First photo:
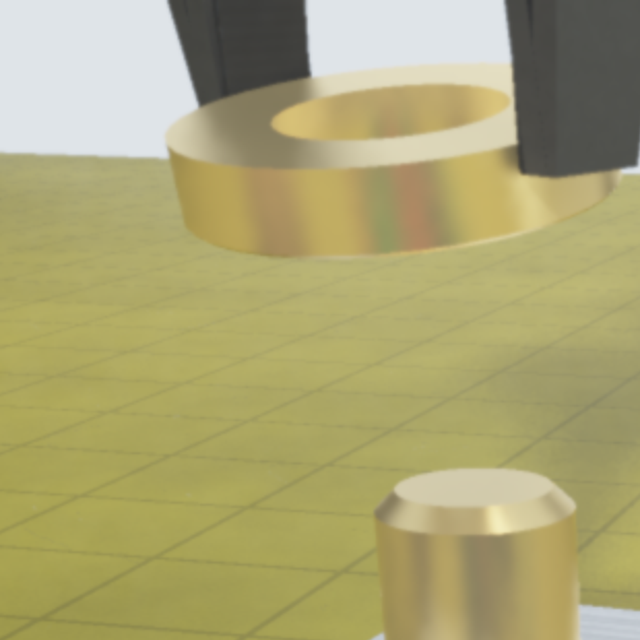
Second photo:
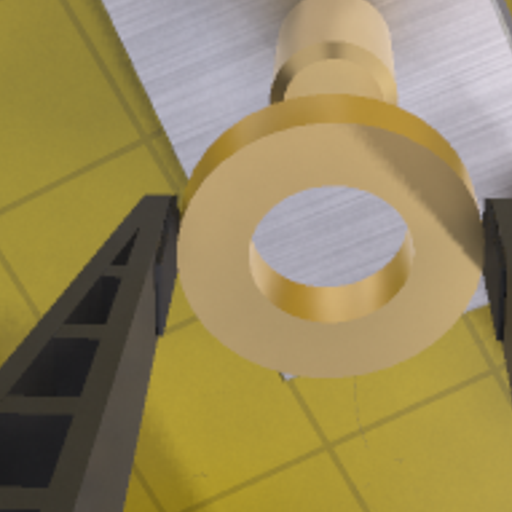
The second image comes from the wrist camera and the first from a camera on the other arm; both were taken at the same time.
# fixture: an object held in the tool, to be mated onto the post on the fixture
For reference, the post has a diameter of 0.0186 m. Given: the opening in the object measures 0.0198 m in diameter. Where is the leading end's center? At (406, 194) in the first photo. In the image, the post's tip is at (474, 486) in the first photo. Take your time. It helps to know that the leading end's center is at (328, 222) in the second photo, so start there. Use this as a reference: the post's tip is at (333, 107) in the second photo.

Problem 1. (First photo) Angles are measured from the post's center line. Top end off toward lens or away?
toward

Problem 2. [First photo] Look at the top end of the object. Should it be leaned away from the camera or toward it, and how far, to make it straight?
Away from the camera, 8 degrees

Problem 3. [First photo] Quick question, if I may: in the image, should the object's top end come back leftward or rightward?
It should come back 5° rightward.

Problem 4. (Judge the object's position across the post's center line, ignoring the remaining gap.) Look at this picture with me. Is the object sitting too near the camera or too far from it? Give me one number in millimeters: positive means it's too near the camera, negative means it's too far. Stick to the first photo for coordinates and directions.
+2.8 mm

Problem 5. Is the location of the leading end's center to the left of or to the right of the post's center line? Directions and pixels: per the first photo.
Left

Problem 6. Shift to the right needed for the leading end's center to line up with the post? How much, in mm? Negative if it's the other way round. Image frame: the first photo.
4.3
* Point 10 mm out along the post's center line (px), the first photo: (467, 378)
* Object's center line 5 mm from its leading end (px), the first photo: (396, 134)
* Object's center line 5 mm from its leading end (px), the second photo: (330, 246)
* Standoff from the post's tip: 26.3 mm
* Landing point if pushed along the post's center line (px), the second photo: (329, 141)
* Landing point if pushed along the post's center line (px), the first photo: (427, 496)

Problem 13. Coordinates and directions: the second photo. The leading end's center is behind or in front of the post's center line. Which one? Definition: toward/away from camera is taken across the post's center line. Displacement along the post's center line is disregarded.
Behind

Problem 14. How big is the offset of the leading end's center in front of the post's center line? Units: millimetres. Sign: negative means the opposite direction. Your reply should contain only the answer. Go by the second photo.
-5.1
